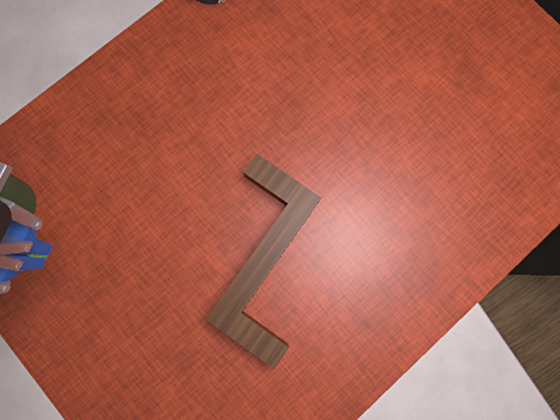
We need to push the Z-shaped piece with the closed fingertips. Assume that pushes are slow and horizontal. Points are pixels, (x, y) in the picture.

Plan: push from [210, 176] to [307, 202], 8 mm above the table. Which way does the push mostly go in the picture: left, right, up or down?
right

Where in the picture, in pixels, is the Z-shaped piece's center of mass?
[265, 257]

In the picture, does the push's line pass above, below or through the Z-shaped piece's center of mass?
Above it

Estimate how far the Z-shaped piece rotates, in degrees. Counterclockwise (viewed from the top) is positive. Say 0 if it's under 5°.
-28
